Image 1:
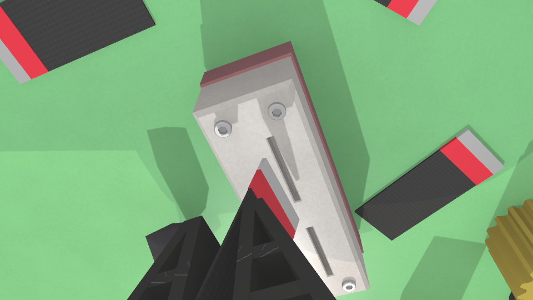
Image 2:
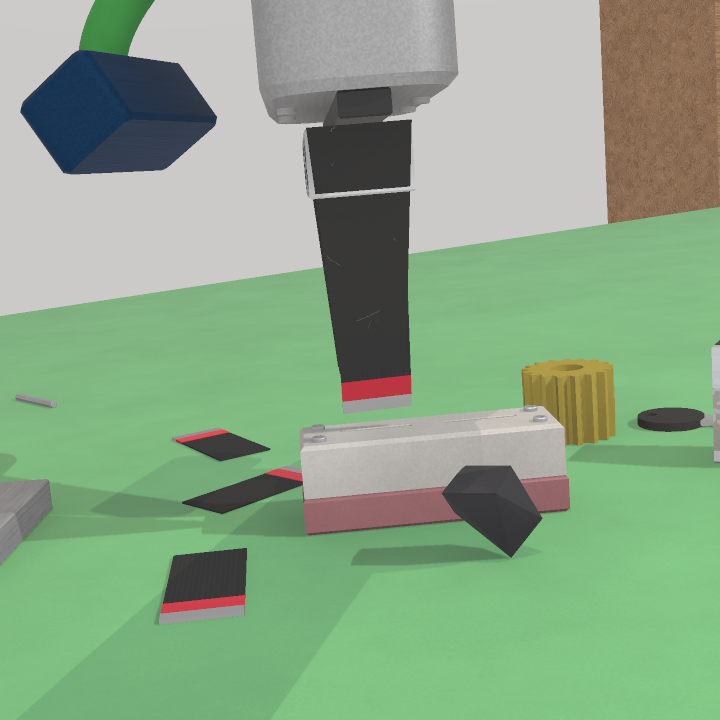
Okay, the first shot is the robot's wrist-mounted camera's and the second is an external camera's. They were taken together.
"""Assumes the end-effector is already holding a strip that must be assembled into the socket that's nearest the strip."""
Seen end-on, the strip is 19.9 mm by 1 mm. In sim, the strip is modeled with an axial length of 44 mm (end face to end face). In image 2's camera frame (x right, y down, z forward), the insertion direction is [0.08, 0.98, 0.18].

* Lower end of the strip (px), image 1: (281, 190)
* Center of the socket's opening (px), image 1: (284, 171)
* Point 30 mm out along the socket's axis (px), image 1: (286, 266)
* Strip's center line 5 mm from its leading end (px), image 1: (275, 205)
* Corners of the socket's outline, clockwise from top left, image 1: (266, 138), (273, 136), (300, 200), (294, 202)
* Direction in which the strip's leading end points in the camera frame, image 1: [0.30, -0.61, 0.73]
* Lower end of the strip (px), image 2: (377, 409)
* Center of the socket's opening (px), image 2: (375, 428)
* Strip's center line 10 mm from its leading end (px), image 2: (376, 378)
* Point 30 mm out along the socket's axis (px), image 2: (367, 325)
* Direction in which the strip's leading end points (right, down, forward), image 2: [0.05, 0.88, 0.47]
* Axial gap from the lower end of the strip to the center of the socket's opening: 5.8 mm
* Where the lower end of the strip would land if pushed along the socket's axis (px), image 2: (379, 428)
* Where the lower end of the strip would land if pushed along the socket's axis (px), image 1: (281, 175)

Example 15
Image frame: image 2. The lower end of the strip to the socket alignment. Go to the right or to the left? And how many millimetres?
1.1 mm left

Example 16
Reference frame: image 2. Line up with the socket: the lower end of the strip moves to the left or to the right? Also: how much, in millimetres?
1.1 mm left

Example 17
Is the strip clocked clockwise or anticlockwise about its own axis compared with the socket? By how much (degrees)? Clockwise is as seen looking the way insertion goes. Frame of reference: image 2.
4° anticlockwise

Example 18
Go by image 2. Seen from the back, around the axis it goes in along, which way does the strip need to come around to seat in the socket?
Clockwise

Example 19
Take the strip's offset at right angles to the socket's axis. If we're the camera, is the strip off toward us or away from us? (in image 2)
toward us

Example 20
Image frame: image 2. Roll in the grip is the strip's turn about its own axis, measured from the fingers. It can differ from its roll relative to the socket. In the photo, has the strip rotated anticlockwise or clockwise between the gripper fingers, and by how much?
It has rotated 4° anticlockwise between the fingers.

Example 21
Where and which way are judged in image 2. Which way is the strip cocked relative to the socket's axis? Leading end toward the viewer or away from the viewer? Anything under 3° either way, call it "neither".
Away

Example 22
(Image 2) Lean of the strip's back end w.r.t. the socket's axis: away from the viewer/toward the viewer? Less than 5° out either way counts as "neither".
Toward

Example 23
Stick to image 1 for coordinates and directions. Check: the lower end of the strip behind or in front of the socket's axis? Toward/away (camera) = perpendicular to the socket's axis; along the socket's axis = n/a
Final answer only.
Behind

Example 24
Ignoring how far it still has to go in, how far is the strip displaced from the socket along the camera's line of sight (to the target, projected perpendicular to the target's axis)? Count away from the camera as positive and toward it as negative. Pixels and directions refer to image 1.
+1.4 mm

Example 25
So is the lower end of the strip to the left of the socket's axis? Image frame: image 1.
Yes

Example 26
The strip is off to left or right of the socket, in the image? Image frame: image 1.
Left
